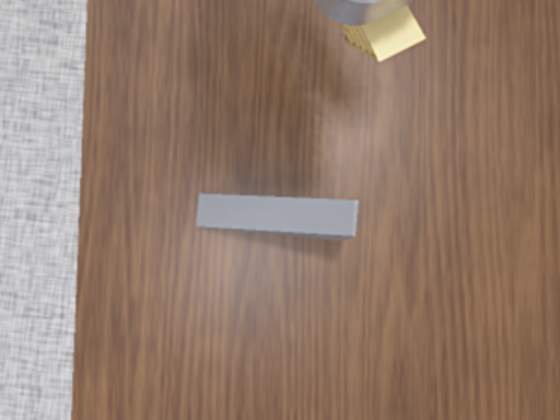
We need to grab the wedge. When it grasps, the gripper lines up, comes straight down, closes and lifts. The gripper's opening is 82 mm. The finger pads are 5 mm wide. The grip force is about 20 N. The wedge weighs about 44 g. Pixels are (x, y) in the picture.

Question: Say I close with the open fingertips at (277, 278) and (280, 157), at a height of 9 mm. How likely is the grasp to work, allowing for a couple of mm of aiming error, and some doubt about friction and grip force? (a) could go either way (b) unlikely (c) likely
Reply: c
